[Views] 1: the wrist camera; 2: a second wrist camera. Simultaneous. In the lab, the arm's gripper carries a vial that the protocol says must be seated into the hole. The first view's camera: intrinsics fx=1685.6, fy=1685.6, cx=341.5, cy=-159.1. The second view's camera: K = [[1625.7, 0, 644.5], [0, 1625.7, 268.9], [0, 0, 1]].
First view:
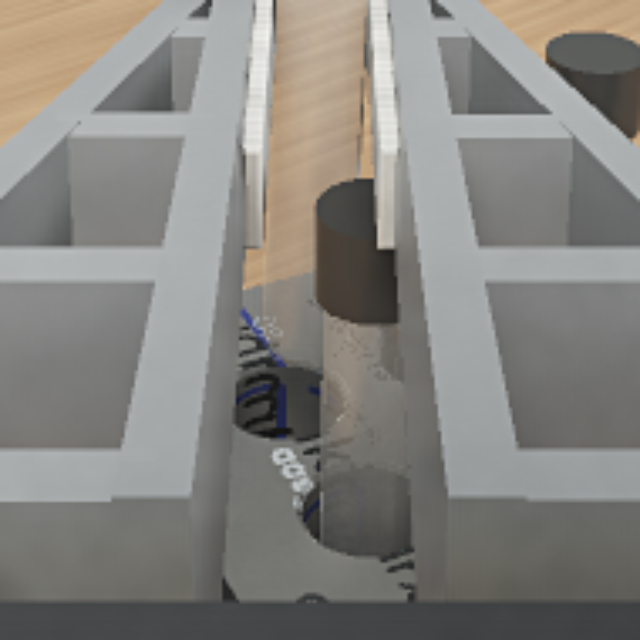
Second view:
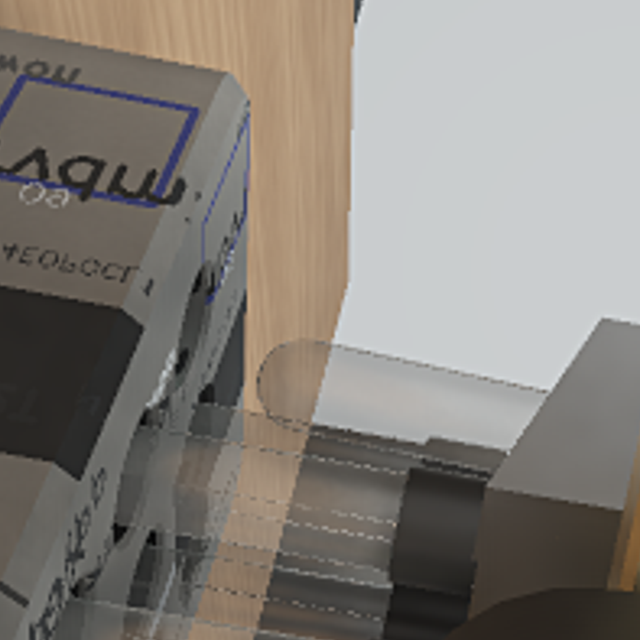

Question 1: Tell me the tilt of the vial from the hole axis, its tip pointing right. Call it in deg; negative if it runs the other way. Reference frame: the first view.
-2
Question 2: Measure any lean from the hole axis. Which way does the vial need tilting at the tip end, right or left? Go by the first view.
Right
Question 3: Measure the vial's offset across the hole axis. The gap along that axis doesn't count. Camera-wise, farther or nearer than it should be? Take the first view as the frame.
Nearer
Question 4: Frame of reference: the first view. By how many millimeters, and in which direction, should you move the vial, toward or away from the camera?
3 mm away from the camera
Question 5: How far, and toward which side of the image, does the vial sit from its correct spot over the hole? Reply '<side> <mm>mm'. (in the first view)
right 2mm
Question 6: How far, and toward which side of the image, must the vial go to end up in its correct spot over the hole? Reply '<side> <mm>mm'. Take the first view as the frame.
left 2mm
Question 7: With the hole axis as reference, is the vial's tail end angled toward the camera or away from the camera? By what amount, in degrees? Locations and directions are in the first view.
0 deg
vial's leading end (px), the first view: [305, 359]
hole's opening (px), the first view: [284, 397]
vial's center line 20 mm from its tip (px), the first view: [314, 171]
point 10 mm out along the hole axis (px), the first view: [285, 308]
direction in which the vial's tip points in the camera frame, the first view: [-0.05, 0.95, 0.32]
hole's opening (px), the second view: [195, 327]
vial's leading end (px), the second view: [259, 374]
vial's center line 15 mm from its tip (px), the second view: [423, 410]
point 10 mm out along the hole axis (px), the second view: [305, 347]
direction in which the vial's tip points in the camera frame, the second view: [-0.97, -0.22, -0.08]
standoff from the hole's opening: 0.007 m
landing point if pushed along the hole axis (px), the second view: [183, 360]
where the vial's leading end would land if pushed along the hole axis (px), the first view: [304, 419]
